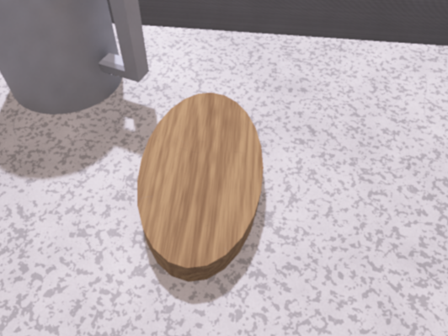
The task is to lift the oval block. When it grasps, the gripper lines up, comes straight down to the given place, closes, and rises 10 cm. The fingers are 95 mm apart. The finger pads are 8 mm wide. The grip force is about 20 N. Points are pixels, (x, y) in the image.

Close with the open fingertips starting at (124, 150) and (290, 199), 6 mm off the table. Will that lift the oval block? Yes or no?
Yes
